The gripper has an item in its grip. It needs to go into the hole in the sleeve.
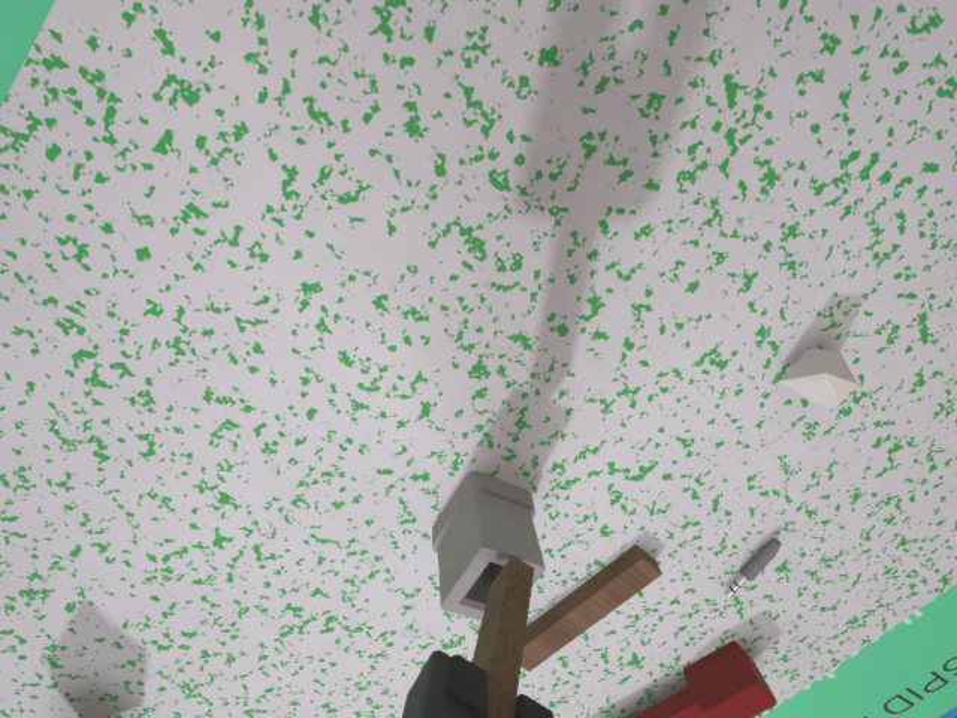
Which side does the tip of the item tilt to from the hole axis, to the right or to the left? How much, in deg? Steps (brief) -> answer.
Tip at (512, 576)
30 mm back along its center line: (499, 643)
If it were straight, that would be at (528, 658)
The difference has a component of 25.7 px to the left
At about 3.51 px/mm, that's 25.7 / 3.51 = 7.3 mm
Its back end leans asin(7.3 / 30) = 14° that way, so its tip points to the right
Answer: Right, 14°
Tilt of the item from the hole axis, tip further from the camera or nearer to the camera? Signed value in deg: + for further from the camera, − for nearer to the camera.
13
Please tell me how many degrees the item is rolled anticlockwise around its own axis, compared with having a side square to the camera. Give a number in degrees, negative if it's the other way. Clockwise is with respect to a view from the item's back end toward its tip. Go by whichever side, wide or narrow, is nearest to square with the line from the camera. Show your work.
Across its tip, its midline runs from (501, 570) to (523, 583)
Square to the camera, that would run from (499, 573) to (524, 579)
So it's rolled about 21° clockwise
Answer: -21
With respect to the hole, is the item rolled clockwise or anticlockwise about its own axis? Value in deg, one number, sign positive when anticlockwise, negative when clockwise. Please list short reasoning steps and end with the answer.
Across its tip, its midline runs from (501, 570) to (523, 583)
Matched to the hole, that would run from (501, 570) to (523, 583)
So it's rolled about 0°
Answer: 0
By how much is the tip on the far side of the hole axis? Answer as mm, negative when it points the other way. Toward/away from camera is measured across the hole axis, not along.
-11.6
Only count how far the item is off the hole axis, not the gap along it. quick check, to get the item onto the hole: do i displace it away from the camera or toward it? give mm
away from the camera, 11.6 mm
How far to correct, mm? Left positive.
7.2 mm
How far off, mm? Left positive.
-7.2 mm
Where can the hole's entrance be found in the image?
(492, 588)
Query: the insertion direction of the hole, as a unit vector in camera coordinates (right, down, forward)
[-0.10, -0.44, 0.89]
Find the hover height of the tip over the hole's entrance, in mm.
6.9 mm
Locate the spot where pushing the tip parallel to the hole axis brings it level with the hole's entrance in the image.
(509, 561)
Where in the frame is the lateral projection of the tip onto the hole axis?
(495, 604)
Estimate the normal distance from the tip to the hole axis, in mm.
13.7 mm
